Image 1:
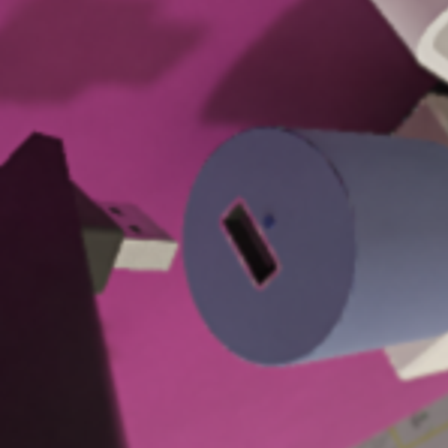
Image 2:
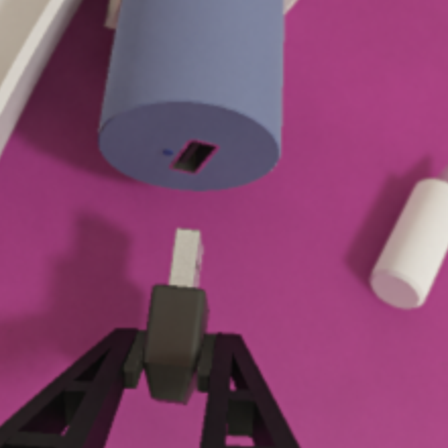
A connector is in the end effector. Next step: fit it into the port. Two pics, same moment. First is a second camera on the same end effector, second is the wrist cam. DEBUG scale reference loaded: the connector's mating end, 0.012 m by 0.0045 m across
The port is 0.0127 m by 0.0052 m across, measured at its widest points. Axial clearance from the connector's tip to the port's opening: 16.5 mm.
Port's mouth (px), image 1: (249, 243)
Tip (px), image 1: (151, 236)
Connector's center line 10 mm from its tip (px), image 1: (95, 232)
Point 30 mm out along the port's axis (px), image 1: (93, 252)
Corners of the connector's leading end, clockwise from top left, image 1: (135, 203), (179, 243), (168, 270), (125, 229)
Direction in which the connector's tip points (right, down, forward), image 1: [0.82, 0.00, 0.58]
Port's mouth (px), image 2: (193, 157)
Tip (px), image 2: (190, 238)
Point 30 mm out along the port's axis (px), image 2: (181, 296)
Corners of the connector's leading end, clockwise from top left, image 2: (176, 228), (199, 230), (203, 248), (181, 246)
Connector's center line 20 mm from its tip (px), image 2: (177, 336)
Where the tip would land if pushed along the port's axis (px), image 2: (196, 167)
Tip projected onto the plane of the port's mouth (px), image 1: (231, 232)
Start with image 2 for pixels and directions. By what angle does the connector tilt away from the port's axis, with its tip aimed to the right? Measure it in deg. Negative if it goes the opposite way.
+3
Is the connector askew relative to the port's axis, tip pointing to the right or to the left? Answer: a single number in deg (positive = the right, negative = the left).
+3
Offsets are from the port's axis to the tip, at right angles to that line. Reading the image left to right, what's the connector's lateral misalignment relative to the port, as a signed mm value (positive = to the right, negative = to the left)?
+1 mm
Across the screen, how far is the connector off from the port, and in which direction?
1 mm to the right
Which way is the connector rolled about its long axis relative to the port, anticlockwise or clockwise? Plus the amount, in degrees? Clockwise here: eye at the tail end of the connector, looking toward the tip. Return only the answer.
23° anticlockwise
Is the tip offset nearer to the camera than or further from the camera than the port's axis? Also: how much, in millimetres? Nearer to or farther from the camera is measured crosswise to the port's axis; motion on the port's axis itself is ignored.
4 mm further
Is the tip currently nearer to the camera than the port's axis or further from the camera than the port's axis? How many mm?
4 mm further
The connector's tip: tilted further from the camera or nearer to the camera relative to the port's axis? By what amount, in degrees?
5° nearer
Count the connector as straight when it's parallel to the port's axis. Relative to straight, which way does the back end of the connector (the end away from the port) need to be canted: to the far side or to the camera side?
Camera side
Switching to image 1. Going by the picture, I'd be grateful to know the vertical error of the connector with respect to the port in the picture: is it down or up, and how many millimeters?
Up, 2 mm
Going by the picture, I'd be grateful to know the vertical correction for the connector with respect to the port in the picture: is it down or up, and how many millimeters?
Down, 2 mm
